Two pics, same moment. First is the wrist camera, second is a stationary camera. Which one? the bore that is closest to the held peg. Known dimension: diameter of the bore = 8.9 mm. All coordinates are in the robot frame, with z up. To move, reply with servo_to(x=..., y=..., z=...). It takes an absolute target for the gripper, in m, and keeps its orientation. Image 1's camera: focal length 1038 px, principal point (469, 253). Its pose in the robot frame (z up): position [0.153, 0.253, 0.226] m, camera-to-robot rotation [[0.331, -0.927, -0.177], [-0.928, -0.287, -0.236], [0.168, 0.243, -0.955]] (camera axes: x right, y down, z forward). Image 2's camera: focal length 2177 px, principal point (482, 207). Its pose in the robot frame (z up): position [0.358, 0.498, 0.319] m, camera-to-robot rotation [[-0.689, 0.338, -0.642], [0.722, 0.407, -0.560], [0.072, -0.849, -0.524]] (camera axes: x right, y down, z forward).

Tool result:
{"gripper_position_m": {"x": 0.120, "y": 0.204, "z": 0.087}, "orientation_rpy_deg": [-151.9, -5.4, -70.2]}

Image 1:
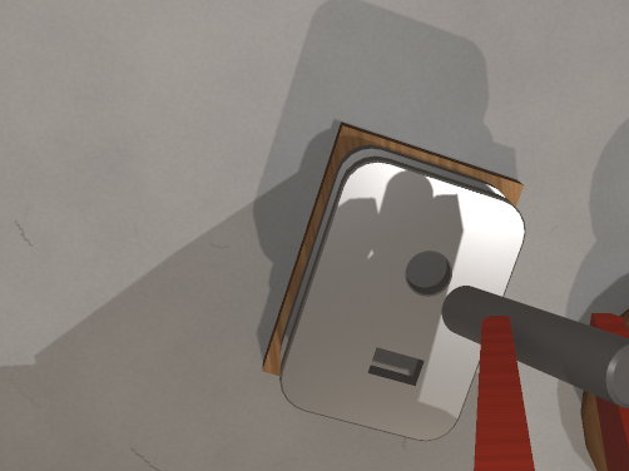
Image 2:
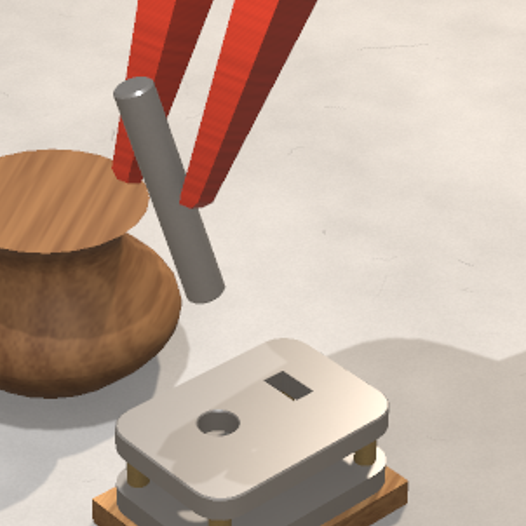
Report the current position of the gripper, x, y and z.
{"x": 0.120, "y": 0.204, "z": 0.087}

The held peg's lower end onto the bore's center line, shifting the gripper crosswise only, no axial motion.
servo_to(x=0.116, y=0.204, z=0.087)

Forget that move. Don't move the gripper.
servo_to(x=0.120, y=0.204, z=0.087)
